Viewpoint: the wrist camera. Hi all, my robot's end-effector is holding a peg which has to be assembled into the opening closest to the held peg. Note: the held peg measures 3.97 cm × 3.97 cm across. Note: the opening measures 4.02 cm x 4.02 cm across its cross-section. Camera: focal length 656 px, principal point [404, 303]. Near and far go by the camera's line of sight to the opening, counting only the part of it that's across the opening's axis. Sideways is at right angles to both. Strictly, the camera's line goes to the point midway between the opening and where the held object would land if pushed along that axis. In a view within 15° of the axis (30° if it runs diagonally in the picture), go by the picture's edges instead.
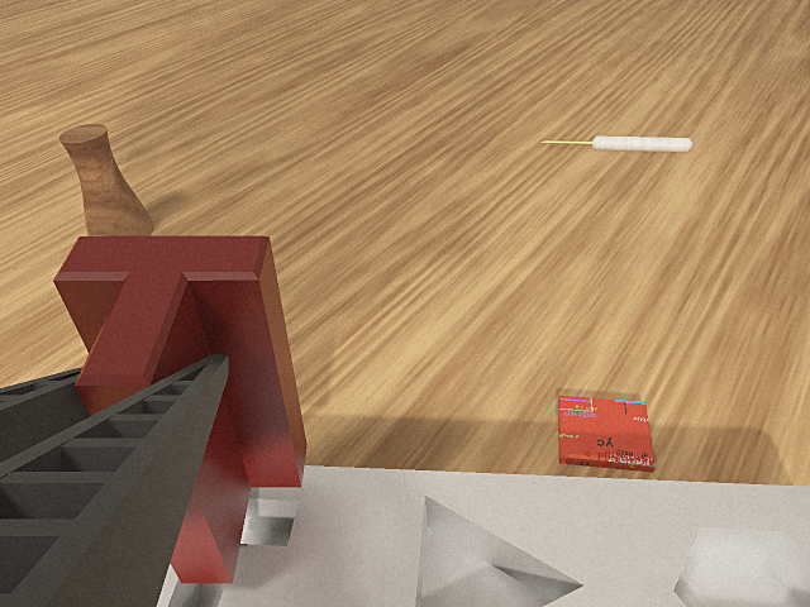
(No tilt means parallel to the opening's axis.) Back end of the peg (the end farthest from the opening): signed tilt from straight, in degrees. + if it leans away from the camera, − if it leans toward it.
-5.5°

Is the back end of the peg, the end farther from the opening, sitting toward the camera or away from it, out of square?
Toward the camera

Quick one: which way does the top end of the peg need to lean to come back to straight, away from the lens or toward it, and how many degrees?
Away from the lens, 5.5°

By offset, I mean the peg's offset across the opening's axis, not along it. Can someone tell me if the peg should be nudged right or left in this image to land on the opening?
It should be nudged left.

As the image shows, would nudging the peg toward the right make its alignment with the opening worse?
Yes

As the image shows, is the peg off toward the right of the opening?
Yes

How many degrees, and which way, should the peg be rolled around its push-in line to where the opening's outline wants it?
5.4° clockwise.

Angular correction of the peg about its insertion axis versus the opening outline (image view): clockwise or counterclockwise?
clockwise

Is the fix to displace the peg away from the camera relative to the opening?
No

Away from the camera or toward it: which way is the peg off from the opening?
away
